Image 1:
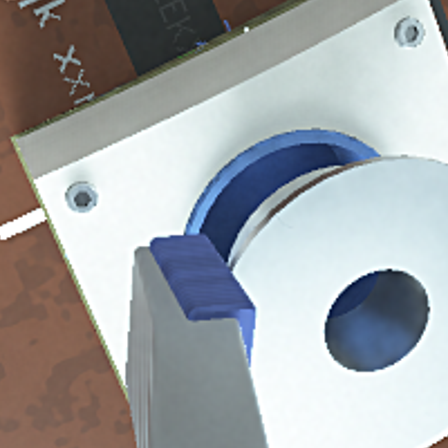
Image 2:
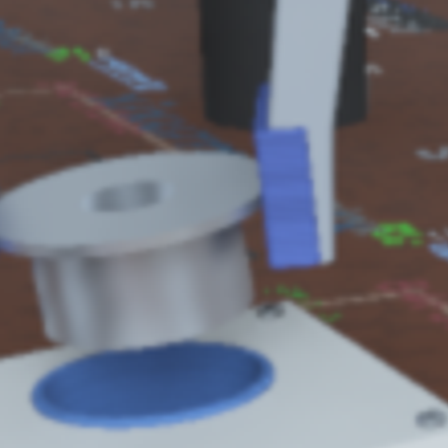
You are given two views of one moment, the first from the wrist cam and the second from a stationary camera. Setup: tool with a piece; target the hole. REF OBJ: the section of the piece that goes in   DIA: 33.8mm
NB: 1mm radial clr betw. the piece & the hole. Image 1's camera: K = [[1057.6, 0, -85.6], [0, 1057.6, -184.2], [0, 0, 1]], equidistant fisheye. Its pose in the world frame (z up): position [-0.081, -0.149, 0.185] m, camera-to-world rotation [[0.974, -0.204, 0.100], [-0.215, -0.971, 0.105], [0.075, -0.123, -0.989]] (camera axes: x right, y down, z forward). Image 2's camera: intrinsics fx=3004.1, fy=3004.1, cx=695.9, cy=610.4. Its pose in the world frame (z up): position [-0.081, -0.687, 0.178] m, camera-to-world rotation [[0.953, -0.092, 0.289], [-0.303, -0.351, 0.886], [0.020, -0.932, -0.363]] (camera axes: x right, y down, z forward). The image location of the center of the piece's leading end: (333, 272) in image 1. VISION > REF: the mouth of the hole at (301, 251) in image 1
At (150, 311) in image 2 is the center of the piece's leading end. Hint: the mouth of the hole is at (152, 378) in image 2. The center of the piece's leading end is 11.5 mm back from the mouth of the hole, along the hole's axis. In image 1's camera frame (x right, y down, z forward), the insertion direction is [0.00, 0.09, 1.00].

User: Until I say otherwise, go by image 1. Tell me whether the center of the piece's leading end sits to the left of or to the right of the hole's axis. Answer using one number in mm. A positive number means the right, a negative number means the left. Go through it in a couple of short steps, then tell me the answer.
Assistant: Leading end at (333, 272), hole at (301, 251)
Gap along the axis ≈ 11.5 mm
Pushed straight in, it lands at (306, 250)
Its miss has a component of 5.7 px to the right
Scale that way ≈ 5.84 px/mm
Offset = 5.7 / 5.84 = 1.0 mm
So: 1.0
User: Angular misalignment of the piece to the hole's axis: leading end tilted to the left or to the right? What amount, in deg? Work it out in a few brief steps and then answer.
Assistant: Leading end at (333, 272)
10 mm back along its center line: (355, 296)
If it were straight, that would be at (358, 293)
The difference has a component of 3.7 px to the left
At about 6.46 px/mm, that's 3.7 / 6.46 = 0.6 mm
Its back end leans asin(0.6 / 10) = 3° that way, so its leading end points to the right
So: right, 3°
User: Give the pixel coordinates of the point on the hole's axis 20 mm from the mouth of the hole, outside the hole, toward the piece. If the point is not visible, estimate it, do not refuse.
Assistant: (348, 291)
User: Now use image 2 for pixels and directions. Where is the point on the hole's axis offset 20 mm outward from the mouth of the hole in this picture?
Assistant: (137, 261)
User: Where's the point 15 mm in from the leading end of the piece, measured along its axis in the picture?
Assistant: (132, 223)
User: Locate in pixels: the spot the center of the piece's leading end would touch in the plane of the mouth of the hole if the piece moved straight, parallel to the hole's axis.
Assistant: (159, 378)
